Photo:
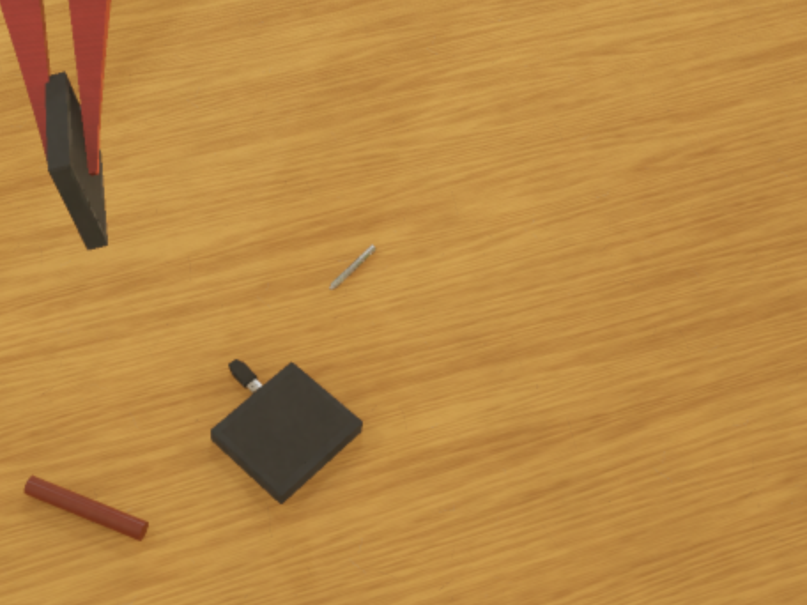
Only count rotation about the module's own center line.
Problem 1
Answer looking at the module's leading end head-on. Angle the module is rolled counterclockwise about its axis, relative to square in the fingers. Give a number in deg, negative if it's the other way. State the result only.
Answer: 10
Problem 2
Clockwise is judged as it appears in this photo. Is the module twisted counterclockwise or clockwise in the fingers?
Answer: counterclockwise
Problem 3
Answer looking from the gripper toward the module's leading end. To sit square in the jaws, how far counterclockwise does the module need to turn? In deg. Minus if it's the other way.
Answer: 10
